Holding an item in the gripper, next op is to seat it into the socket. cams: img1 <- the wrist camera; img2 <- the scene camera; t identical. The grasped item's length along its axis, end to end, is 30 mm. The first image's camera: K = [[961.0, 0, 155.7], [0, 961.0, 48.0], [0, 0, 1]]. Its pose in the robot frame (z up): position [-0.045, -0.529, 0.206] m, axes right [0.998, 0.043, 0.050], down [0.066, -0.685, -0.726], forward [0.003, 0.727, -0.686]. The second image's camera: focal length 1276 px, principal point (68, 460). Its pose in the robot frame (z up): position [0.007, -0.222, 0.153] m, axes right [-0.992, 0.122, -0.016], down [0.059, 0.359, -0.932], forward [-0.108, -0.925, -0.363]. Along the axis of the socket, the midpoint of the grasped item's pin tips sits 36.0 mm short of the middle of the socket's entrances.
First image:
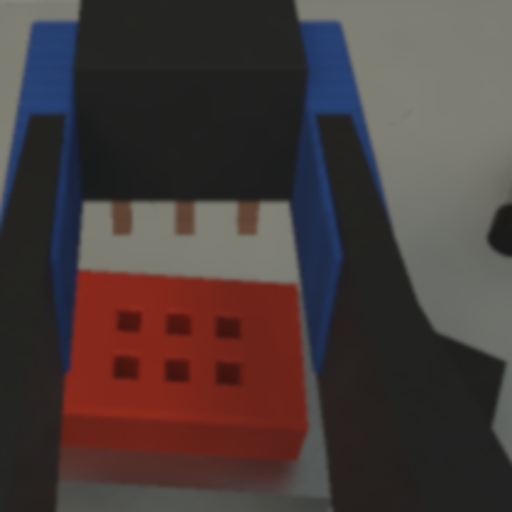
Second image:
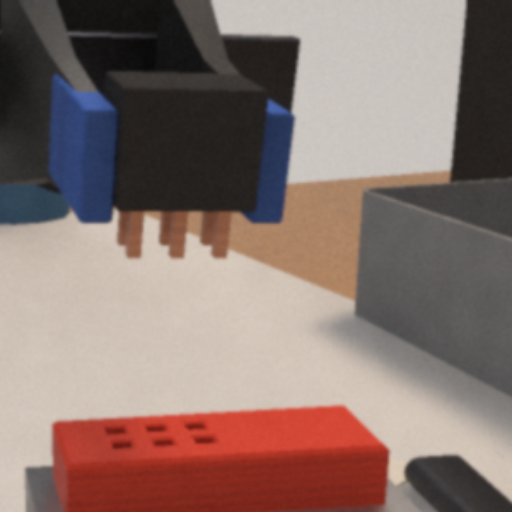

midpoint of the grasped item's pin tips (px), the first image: (183, 204)
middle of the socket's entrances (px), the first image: (178, 345)
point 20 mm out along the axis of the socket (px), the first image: (188, 273)
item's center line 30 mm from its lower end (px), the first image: (188, 22)
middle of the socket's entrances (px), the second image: (159, 434)
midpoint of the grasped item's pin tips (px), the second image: (171, 250)
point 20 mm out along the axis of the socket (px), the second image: (160, 334)
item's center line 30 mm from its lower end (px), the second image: (185, 82)
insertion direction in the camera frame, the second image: [0.02, 0.93, 0.36]
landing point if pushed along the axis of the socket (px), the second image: (168, 433)
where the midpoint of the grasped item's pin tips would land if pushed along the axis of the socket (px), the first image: (167, 344)
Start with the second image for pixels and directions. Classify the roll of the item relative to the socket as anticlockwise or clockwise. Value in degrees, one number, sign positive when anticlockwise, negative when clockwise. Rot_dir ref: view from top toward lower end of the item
2
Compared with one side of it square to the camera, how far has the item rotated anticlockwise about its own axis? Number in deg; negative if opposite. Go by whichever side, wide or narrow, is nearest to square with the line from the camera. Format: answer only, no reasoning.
15
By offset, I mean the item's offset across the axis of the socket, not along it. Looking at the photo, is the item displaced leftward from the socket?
No
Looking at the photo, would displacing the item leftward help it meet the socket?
Yes
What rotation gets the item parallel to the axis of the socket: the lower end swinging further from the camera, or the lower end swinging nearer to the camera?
nearer
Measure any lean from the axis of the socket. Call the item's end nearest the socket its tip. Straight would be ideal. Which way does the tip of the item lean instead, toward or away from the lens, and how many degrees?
Away from the lens, 4°
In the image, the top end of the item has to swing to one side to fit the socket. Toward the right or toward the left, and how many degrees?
Toward the left, 4°
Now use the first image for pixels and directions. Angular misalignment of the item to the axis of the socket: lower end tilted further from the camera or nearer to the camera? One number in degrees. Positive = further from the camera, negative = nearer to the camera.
-5
